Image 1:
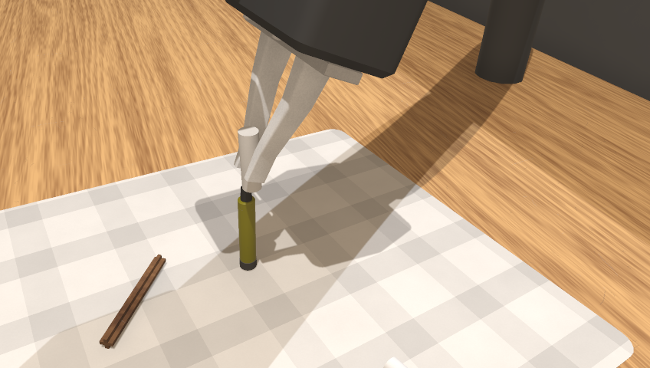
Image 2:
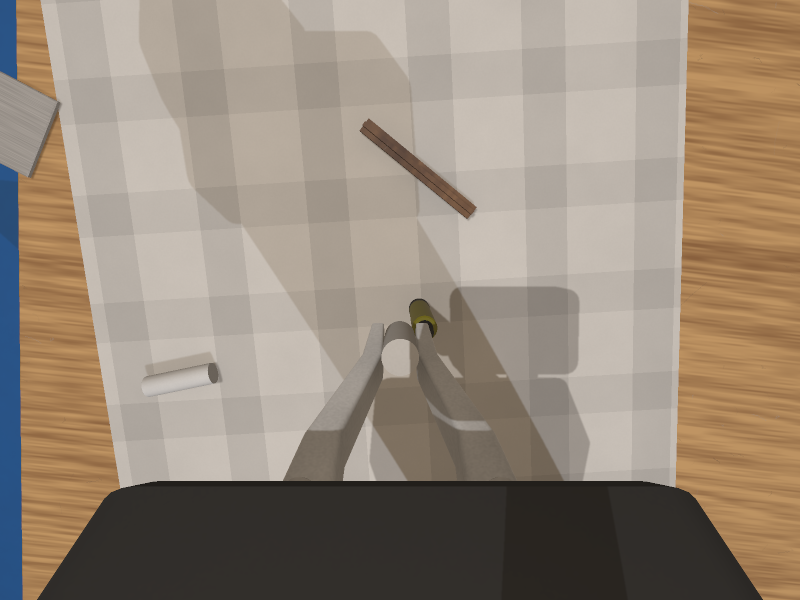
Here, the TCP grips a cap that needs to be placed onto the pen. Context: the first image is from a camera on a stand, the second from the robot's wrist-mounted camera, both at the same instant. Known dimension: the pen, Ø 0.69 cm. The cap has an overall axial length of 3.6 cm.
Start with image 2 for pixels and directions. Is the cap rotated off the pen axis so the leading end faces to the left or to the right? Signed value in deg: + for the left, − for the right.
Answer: 0
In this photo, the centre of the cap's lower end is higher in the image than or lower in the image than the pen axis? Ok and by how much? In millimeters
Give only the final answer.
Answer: higher, 0.3 mm
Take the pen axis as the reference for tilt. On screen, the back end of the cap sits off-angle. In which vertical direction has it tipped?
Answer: Up
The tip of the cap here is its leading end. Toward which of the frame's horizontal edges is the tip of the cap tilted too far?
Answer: Toward the bottom edge
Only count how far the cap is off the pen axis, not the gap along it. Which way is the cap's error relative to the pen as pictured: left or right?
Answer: Left
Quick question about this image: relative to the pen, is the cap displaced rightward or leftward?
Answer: It's displaced leftward.
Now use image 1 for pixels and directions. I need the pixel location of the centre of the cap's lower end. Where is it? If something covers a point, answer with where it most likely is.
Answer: [252, 187]
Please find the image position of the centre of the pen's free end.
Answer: [245, 179]
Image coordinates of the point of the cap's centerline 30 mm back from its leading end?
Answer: [248, 140]
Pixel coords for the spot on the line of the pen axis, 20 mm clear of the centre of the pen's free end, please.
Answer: [244, 149]
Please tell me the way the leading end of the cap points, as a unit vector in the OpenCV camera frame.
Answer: [-0.02, 0.83, 0.56]
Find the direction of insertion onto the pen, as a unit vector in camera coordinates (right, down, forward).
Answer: [-0.06, 0.84, 0.54]
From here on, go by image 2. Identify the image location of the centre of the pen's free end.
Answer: [426, 335]
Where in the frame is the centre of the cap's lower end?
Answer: [399, 335]
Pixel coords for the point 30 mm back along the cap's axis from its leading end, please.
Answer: [400, 353]
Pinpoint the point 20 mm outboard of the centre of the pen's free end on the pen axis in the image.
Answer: [430, 349]
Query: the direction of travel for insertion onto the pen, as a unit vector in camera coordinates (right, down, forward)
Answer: [0.00, -0.14, 0.99]
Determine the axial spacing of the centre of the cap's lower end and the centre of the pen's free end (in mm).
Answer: 0.7 mm
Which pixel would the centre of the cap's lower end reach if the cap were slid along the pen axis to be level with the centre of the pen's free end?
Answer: [399, 335]
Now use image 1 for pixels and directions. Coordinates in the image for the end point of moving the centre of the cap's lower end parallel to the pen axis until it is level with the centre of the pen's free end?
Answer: [252, 188]
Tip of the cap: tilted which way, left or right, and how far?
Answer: 2° to the right
